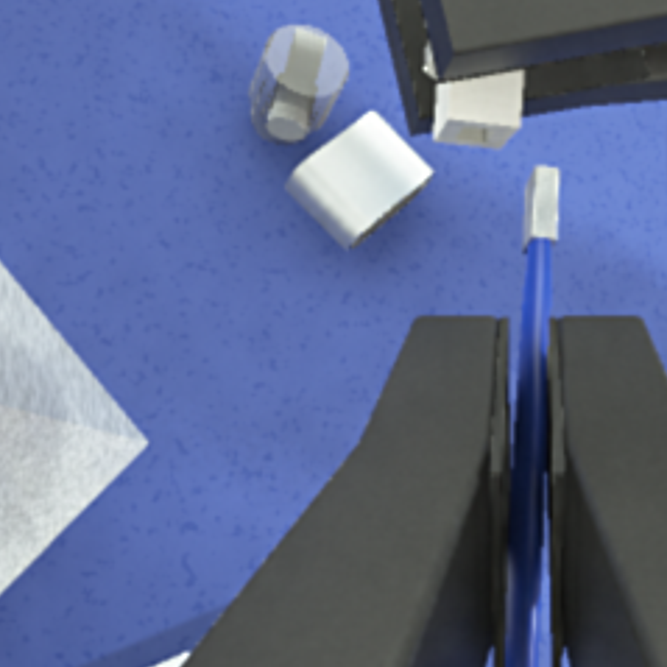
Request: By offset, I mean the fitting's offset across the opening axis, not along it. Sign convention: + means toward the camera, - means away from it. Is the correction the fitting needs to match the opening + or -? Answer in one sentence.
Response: The correction is +.

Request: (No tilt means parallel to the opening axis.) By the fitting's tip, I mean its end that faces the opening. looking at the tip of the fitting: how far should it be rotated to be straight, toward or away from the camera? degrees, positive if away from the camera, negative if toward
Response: -15.6°

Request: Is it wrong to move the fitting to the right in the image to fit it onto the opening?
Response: Yes

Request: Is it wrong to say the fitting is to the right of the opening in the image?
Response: No
